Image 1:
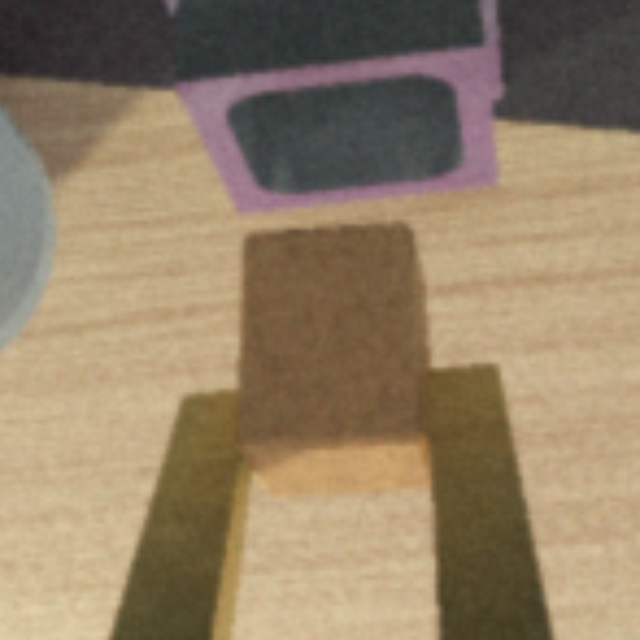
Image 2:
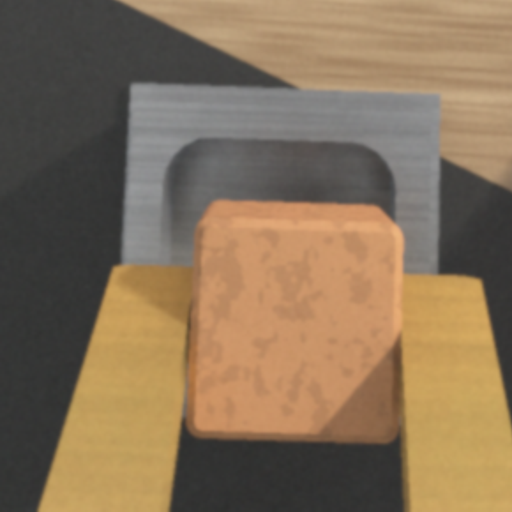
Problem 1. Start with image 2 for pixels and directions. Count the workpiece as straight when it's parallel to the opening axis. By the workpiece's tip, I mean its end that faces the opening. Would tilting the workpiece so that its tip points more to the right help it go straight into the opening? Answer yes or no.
yes

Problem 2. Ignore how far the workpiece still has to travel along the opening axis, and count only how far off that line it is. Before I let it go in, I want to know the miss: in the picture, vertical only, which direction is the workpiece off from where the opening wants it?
Down

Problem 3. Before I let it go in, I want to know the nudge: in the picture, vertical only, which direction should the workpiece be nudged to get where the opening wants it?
Up

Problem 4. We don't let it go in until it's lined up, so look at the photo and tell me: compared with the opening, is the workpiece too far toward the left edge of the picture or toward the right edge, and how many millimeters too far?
Toward the right edge, 1.9 mm
